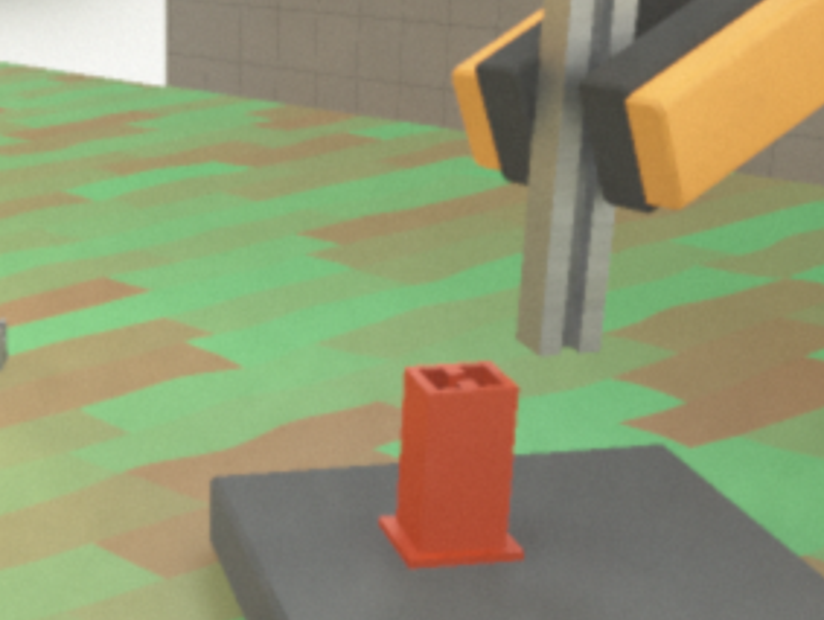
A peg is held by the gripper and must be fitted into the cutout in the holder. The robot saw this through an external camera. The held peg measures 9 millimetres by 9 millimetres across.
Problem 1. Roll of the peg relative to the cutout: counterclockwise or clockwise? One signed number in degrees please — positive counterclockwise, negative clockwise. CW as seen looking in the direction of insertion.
+2.7
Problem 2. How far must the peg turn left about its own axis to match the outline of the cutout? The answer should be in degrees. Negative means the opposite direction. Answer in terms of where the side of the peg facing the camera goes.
+2.7
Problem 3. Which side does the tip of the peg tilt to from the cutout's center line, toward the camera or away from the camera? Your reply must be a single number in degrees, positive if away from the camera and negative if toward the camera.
0.0
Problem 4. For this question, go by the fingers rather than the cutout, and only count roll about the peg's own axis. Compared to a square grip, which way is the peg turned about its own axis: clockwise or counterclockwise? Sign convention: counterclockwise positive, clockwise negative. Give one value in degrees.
-20.7
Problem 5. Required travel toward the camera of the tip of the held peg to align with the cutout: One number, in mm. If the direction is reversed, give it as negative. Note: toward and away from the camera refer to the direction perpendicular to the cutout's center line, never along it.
+15.4
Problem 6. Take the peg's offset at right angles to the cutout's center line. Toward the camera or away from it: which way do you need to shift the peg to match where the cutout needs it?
Toward
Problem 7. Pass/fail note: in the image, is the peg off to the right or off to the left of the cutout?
Off to the right
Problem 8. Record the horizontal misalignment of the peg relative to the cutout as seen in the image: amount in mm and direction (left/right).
12.9 mm right
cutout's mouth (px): [460, 376]
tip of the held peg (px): [557, 345]
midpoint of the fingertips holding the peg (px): [559, 138]
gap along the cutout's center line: 0.4 mm
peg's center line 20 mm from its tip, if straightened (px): [570, 206]
